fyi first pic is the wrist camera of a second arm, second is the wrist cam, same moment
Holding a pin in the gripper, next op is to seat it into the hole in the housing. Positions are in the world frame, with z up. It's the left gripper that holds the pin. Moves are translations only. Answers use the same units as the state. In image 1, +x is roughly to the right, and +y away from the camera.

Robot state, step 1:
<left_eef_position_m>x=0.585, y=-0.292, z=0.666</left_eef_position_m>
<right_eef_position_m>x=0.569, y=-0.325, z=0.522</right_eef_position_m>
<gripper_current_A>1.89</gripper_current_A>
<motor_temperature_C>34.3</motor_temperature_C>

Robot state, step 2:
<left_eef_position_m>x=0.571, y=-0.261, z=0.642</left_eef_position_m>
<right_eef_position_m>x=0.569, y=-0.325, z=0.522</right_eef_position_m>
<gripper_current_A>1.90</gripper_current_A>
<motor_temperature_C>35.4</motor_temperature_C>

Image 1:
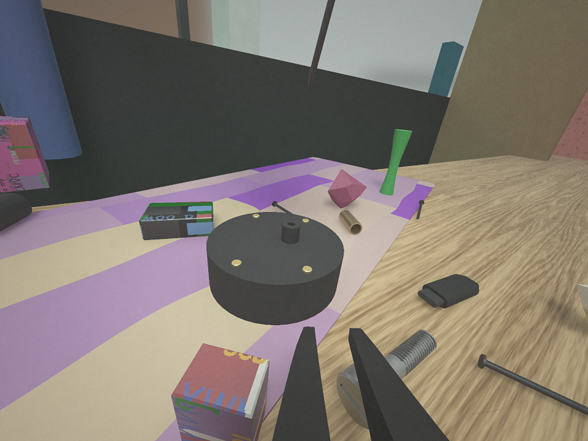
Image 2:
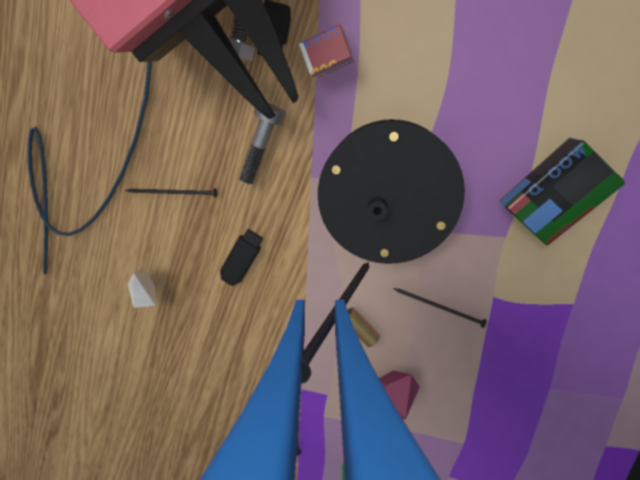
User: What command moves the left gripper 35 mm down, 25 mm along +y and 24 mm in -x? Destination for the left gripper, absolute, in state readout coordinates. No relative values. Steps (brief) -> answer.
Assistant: Now at x=0.571, y=-0.261, z=0.642
Move by x=-0.024, y=0.025, z=-0.035
x: 0.571 - 0.024 = 0.547
y: -0.261 + 0.025 = -0.236
z: 0.642 - 0.035 = 0.607
=> x=0.547, y=-0.236, z=0.607
